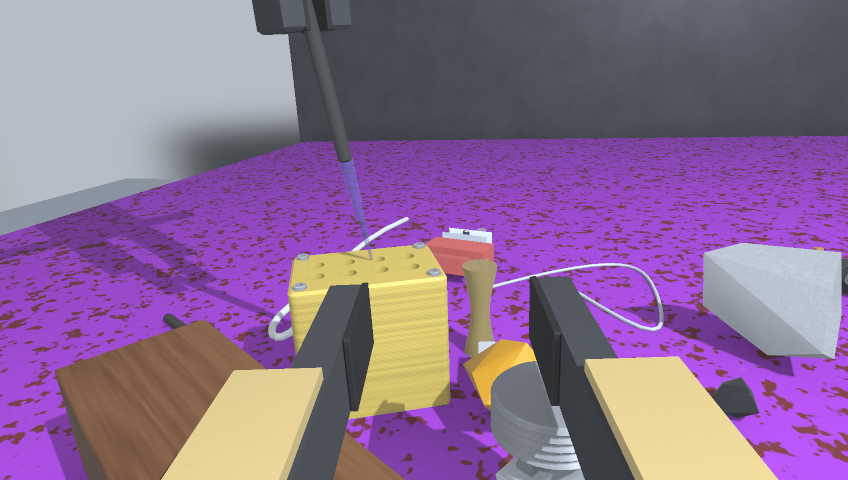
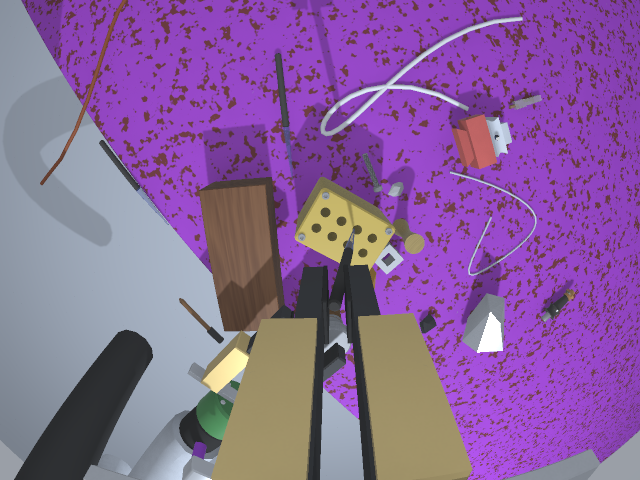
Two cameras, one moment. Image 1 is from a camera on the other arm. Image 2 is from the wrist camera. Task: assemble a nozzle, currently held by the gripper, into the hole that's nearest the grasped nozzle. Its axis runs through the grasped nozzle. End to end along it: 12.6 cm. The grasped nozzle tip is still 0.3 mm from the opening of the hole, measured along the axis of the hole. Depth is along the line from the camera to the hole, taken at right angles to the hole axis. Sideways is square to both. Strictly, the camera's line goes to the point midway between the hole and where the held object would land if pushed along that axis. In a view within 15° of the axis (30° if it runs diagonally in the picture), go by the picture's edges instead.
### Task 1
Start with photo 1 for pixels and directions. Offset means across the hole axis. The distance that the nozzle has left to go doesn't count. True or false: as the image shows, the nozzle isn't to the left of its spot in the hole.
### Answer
False
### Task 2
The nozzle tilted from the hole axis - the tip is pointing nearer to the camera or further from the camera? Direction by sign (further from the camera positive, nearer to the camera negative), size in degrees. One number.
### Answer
6
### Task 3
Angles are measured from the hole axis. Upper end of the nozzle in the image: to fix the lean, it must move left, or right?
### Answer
right
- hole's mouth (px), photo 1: (376, 259)
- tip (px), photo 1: (371, 259)
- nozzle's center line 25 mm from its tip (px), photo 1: (359, 214)
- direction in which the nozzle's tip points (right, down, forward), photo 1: [0.19, 0.89, 0.42]
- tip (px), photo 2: (354, 229)
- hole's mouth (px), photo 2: (357, 229)
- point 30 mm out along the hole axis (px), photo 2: (362, 241)
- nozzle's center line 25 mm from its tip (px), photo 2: (351, 238)
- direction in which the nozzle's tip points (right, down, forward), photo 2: [0.17, -0.32, 0.93]
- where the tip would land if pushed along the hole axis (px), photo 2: (353, 229)
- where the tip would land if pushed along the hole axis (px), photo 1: (371, 260)
